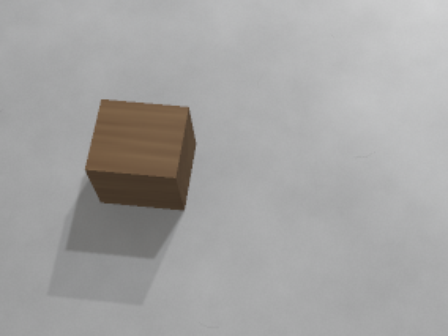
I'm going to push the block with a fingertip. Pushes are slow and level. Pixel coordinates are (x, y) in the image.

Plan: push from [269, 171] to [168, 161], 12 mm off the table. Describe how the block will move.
It slides along with almost no turn.
